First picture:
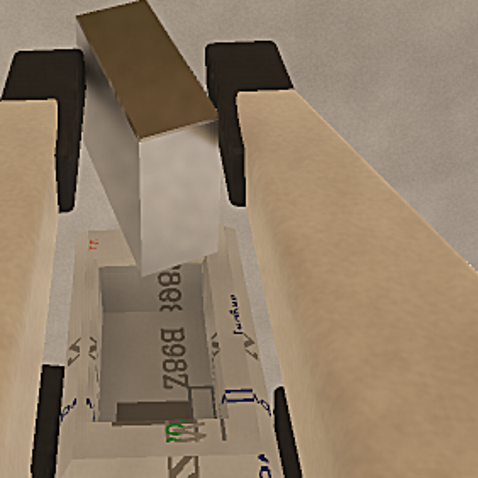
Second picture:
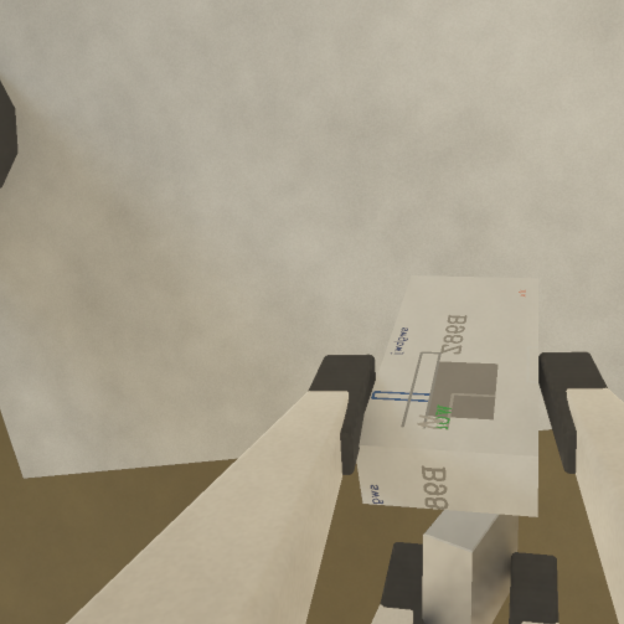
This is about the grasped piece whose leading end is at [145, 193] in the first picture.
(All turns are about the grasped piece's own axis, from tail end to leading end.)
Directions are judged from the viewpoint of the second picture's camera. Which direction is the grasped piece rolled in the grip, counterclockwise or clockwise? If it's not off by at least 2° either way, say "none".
Clockwise

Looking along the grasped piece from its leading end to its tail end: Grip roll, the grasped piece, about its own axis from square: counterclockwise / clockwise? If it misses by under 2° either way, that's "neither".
Clockwise

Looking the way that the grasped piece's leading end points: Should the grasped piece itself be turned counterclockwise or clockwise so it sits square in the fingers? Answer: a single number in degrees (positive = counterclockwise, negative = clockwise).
-19
